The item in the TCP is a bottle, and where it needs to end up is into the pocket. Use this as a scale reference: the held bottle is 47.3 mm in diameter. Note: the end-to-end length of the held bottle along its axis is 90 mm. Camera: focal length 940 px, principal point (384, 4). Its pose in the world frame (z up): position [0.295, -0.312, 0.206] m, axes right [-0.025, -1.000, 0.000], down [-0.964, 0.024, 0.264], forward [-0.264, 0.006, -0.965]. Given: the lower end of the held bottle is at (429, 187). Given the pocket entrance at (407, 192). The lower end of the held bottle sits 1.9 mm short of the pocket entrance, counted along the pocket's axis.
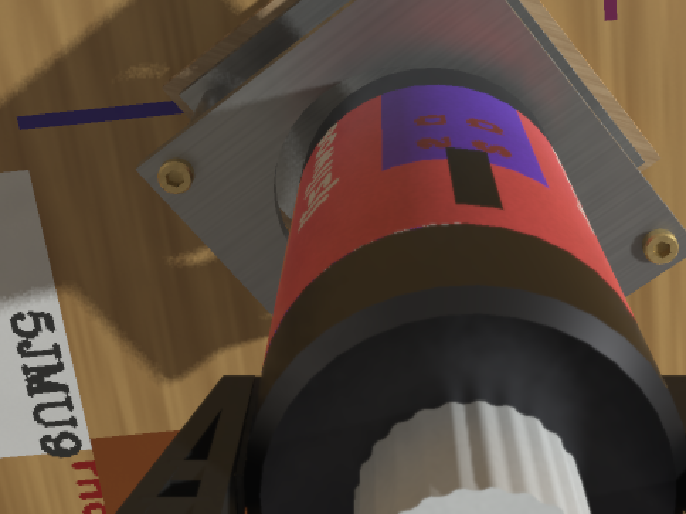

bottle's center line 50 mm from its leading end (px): (449, 344)
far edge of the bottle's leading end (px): (437, 292)
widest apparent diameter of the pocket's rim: 267 px
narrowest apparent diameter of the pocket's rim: 242 px
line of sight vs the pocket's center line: 26.7°
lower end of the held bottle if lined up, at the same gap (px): (407, 196)
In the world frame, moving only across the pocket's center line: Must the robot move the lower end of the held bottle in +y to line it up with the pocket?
yes
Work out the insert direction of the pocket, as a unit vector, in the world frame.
[0.00, 0.00, -1.00]
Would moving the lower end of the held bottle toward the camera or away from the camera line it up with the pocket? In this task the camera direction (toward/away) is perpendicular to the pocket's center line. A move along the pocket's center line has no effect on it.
away
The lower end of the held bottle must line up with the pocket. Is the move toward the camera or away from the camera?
away
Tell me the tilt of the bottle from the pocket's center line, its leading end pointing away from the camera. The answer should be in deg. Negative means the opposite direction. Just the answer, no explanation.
2.0
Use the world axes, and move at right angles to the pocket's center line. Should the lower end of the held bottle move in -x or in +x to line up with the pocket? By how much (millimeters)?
-x, 1.9 mm
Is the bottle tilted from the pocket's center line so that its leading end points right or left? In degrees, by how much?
left, 0.4°
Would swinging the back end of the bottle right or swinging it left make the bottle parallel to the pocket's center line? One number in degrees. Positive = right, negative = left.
-0.4
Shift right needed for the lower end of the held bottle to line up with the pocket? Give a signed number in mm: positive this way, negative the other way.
-4.2
